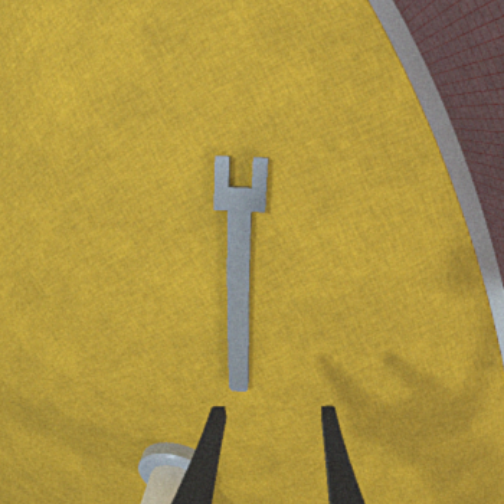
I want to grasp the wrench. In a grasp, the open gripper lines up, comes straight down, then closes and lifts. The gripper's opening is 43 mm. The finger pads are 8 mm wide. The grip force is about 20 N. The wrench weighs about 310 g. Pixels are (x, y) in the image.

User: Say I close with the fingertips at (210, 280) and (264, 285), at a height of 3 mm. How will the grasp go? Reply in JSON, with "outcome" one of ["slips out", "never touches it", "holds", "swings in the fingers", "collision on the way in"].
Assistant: {"outcome": "holds"}
